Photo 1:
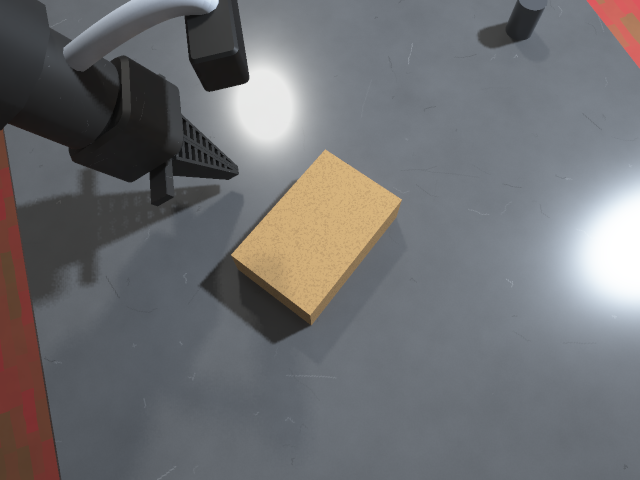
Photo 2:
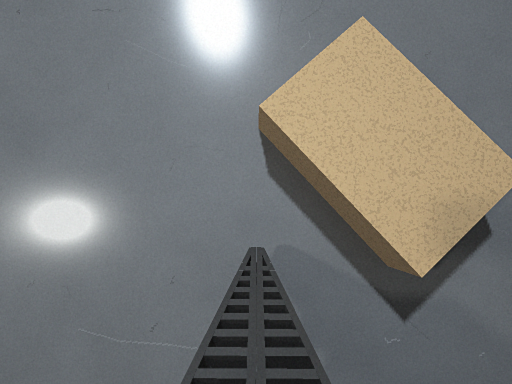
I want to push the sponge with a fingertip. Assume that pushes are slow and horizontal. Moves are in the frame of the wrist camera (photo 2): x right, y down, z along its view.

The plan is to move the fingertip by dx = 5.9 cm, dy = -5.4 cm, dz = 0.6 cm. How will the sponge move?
It slides along with almost no turn.

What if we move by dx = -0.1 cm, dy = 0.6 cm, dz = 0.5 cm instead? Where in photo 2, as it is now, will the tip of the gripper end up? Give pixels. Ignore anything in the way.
(255, 264)

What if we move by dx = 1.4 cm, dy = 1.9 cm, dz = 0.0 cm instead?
(285, 294)

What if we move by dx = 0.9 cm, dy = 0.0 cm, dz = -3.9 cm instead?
(284, 284)

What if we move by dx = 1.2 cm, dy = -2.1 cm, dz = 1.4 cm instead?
(278, 210)
